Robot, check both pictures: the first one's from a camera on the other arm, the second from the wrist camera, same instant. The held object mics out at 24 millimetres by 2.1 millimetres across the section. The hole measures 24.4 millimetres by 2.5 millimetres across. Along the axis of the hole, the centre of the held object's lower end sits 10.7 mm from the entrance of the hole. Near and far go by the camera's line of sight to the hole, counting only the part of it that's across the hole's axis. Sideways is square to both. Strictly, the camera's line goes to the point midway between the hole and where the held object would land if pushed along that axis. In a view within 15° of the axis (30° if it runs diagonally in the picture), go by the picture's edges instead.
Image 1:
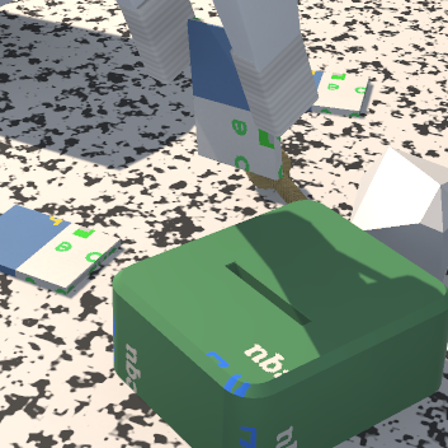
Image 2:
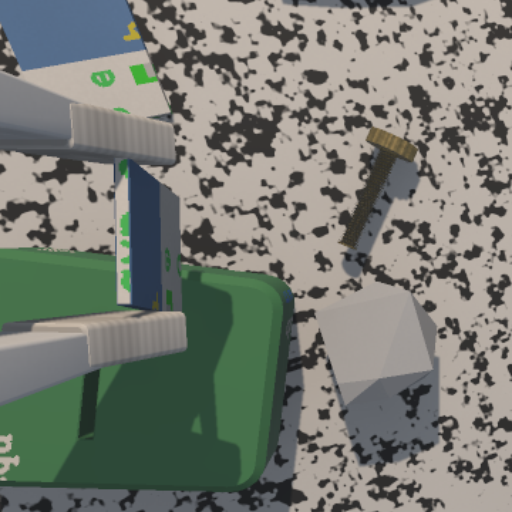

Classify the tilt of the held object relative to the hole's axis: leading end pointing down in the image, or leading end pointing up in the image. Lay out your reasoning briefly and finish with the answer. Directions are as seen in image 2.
Leading end at (174, 256)
30 mm back along its center line: (126, 232)
If it were straight, that would be at (125, 260)
The difference has a component of 26.8 px up in the image
At about 6.46 px/mm, that's 26.8 / 6.46 = 4.1 mm
Its rear end leans asin(4.1 / 30) = 8° that way, so its leading end points down in the image
Answer: down
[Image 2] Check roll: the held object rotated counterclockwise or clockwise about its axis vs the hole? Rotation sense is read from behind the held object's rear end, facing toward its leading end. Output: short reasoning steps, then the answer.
Across its leading end, its midline runs from (173, 197) to (176, 316)
Matched to the hole, that would run from (183, 198) to (166, 315)
So it's rolled about 8° counterclockwise
Answer: counterclockwise
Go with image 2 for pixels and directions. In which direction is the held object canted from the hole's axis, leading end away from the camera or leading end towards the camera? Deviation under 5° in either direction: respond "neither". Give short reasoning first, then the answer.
Leading end at (174, 256)
30 mm back along its center line: (126, 232)
If it were straight, that would be at (125, 260)
The difference has a component of 12.7 px towards the camera
At about 7.1 px/mm, that's 12.7 / 7.1 = 1.8 mm
Its rear end leans asin(1.8 / 30) = 3° that way, so its leading end points away from the camera
Answer: neither
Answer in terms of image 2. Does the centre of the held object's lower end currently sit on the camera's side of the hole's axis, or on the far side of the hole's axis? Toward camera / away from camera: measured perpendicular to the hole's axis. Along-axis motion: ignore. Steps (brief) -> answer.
Image 2: leading end at (174, 256), hole at (90, 382)
Image 1: leading end at (239, 166), hole at (267, 292)
Let g be the gap along the axis, d the offset away from image 2's camera, and s the offset downward in image 2
s ≈ -19.1 mm
In image 2 it looks -23.5 mm out along the axis: 0.34 g + 0.93 d + 0.14 s = -23.5
In image 1 it looks 27.0 mm out along the axis: 0.81 g - 0.54 d - 0.22 s = 27.0
Solving: g = 10.6 mm, d = -26.3 mm
Answer: camera's side
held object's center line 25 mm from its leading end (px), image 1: (231, 58)
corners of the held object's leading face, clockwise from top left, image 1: (198, 155), (204, 152), (282, 178), (276, 181)
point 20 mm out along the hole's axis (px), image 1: (272, 207)
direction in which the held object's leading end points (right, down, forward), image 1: [0.08, 0.92, 0.39]
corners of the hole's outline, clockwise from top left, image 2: (89, 324), (104, 325), (92, 439), (77, 439)
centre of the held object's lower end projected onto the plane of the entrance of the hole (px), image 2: (188, 255)
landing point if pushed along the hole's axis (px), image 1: (237, 207)
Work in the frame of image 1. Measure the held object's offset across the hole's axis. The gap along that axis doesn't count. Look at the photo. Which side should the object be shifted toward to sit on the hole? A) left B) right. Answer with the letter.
B
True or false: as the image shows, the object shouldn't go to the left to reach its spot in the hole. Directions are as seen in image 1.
True
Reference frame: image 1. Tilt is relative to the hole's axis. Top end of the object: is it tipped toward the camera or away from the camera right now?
away
